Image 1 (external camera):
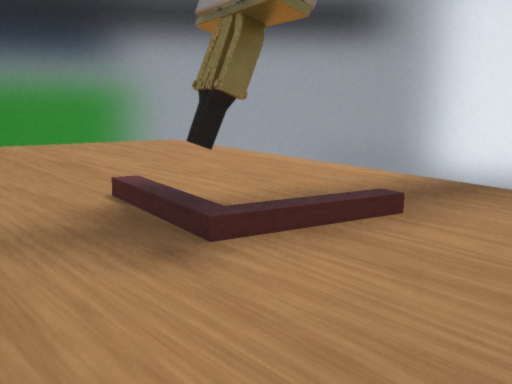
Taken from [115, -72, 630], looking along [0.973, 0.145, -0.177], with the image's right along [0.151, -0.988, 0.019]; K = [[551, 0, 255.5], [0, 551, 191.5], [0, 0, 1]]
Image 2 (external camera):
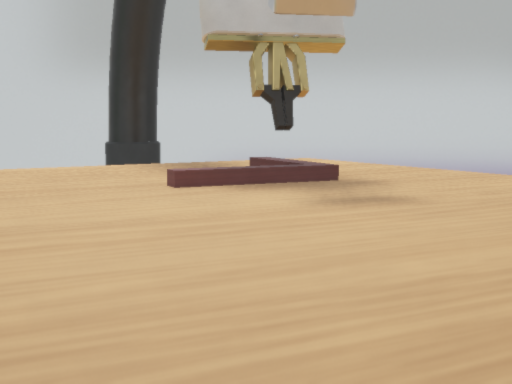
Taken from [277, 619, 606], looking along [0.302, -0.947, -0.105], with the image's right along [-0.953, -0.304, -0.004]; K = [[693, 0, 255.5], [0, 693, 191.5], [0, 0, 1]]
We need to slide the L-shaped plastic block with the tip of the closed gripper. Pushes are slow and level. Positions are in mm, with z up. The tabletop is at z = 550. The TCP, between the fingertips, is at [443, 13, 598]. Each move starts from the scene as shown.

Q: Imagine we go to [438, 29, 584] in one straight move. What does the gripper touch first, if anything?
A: Nothing

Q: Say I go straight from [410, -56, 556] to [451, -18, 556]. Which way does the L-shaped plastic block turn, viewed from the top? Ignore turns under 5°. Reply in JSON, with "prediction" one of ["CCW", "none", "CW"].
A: {"prediction": "none"}

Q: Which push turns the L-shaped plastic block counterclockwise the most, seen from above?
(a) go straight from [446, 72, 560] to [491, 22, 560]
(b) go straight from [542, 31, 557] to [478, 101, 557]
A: (b)

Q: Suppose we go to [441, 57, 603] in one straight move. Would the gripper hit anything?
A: No

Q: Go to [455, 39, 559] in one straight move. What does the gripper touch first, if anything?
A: The L-shaped plastic block
